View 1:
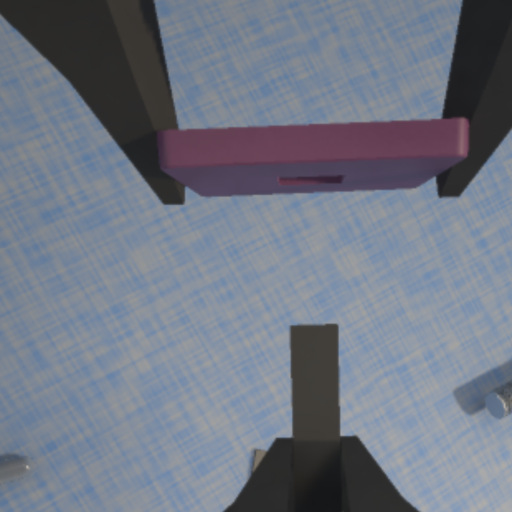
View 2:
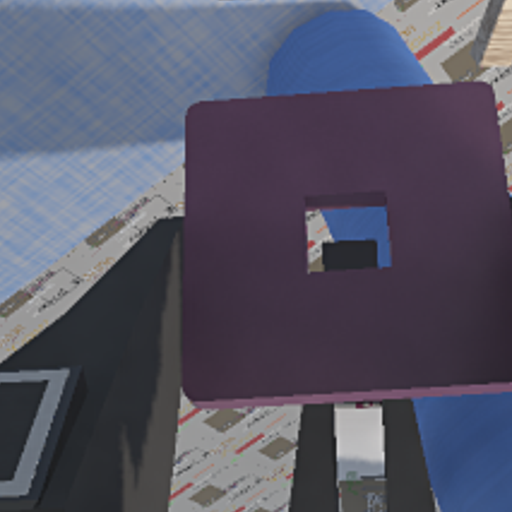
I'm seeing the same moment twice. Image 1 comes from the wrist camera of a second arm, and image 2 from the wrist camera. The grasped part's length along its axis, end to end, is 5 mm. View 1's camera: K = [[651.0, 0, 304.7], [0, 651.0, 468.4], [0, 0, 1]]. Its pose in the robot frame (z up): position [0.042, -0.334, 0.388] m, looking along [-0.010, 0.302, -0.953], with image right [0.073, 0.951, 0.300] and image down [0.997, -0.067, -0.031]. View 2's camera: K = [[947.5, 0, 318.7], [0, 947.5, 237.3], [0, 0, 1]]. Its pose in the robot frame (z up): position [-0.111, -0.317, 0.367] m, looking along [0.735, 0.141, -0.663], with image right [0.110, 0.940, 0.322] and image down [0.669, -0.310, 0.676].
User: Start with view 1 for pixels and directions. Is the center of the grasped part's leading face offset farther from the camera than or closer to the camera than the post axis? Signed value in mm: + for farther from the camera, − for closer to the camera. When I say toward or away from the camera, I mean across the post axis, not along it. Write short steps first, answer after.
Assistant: View 1: leading end at (311, 180), post at (313, 327)
View 2: leading end at (348, 245), post at (350, 263)
Let g be the gap along the axis, d the offset away from view 1's camera, and s the offset to the right in view 1
s ≈ 0.1 mm
In view 1 it looks 25.5 mm out along the axis: 0.99 g - 0.1 d = 25.5
In view 2 it looks 2.6 mm out along the axis: 0.56 g + 0.83 d - 0.02 s = 2.6
Solving: g = 24.4 mm, d = -13.3 mm
Final answer: -13.3
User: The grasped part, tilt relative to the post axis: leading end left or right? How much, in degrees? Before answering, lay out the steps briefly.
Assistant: Leading end at (311, 180)
10 mm back along its center line: (309, 117)
If it were straight, that would be at (309, 121)
The difference has a component of 0.5 px left
At about 5.72 px/mm, that's 0.5 / 5.72 = 0.1 mm
Its tail end leans asin(0.1 / 10) = 1° that way, so its leading end points right
Final answer: Right, 1°
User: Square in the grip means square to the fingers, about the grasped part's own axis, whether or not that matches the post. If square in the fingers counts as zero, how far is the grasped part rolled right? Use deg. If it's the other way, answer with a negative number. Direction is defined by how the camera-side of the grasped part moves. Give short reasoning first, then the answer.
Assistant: Across its leading end, its midline runs from (183, 185) to (438, 175)
Square in the fingers, that would run from (183, 185) to (438, 175)
So it's rolled about 0°
Final answer: 0
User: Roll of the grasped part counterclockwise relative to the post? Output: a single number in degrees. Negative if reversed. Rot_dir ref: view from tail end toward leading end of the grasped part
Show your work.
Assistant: Across its leading end, its midline runs from (183, 185) to (438, 175)
Matched to the post, that would run from (184, 186) to (439, 175)
So it's rolled about 1° counterclockwise
Final answer: 1
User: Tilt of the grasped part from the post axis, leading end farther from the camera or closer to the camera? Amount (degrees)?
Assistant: Farther, 11°
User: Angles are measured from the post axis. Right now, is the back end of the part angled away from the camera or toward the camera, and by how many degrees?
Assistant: Toward the camera, 11 degrees
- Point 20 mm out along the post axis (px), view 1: (311, 224)
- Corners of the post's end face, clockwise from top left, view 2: (322, 241), (376, 239), (379, 285), (323, 287)
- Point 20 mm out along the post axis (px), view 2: (345, 190)
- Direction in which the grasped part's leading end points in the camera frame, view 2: [0.07, 0.41, 0.91]
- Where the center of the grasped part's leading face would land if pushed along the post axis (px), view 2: (353, 330)
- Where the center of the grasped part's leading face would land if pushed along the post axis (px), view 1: (314, 319)
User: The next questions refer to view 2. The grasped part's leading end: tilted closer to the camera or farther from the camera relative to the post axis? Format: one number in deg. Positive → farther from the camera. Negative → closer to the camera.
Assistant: 11
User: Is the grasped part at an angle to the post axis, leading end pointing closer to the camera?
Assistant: No
